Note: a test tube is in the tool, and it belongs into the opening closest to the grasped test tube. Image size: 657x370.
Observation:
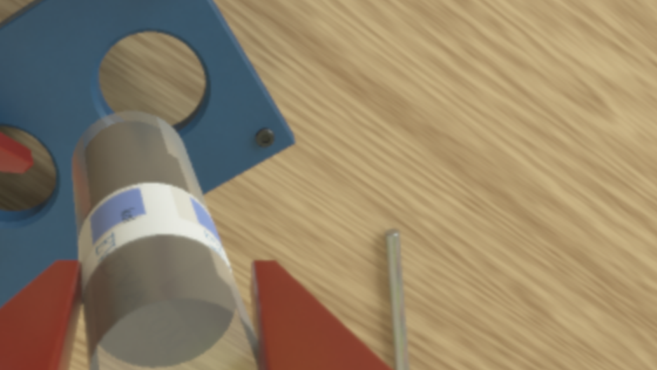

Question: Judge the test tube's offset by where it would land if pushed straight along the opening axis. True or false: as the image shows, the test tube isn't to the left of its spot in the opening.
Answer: False

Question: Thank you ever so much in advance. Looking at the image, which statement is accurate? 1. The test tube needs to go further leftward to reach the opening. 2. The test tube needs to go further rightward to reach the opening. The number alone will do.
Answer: 2

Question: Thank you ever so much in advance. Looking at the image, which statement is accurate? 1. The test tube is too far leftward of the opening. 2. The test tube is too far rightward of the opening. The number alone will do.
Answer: 1

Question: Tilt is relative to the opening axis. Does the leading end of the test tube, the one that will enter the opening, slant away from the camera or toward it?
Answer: away

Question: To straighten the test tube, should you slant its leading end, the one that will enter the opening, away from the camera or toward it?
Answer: toward

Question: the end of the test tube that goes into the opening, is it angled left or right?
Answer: left

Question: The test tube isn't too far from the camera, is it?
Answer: Yes, it is.

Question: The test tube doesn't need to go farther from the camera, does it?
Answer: No, it doesn't.
